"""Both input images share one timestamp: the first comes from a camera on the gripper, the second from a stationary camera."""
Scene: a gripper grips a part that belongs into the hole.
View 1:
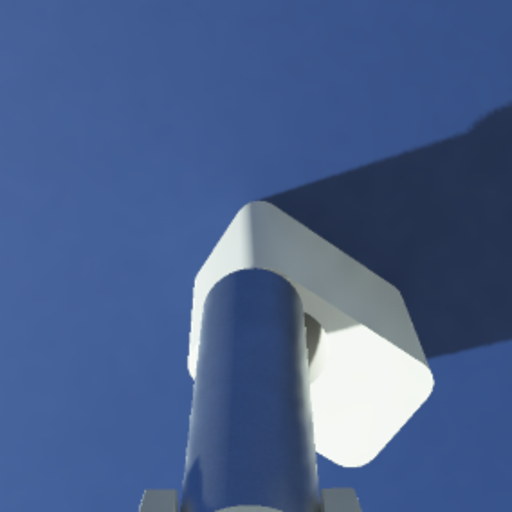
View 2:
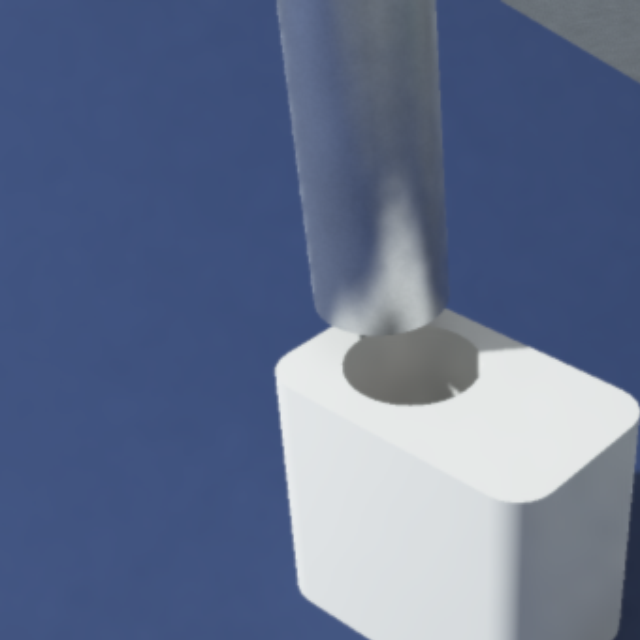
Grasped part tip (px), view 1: (252, 316)
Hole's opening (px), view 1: (280, 352)
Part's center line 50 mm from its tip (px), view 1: (251, 401)
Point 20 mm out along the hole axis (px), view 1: (283, 381)
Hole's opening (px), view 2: (412, 363)
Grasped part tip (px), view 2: (382, 296)
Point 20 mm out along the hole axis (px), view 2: (410, 287)
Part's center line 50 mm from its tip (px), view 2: (364, 92)
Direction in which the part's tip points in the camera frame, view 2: [0.02, 0.76, 0.65]
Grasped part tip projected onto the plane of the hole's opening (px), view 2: (383, 322)
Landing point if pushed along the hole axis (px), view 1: (252, 306)

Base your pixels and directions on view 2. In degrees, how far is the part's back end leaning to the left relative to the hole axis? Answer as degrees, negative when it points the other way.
2

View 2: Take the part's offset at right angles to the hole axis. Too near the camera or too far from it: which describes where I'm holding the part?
Too far from it.

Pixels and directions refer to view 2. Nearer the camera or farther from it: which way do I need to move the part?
Nearer the camera.

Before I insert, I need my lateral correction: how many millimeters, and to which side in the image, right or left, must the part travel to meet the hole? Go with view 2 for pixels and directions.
6.2 mm, right

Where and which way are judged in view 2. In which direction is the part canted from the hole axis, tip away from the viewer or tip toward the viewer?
Away

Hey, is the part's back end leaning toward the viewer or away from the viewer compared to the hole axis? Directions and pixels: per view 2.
Toward

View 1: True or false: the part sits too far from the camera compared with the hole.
False

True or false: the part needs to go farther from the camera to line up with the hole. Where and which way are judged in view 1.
True
